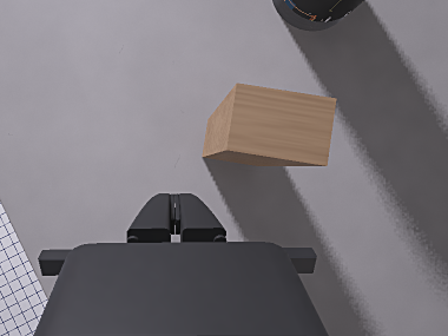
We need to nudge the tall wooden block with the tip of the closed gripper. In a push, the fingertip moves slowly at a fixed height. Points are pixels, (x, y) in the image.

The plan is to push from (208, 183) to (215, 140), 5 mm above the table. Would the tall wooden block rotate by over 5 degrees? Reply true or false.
true
